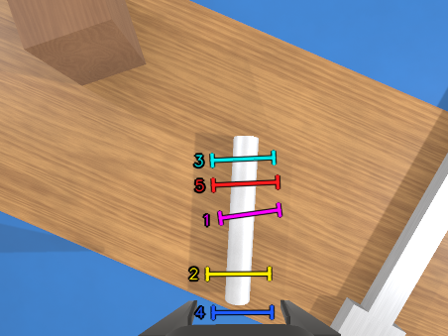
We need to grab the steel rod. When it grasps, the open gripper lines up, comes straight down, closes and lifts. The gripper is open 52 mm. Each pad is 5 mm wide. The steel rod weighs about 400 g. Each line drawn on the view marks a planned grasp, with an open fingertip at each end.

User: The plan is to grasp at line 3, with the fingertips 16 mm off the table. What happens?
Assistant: It slips out of the fingers as they lift.
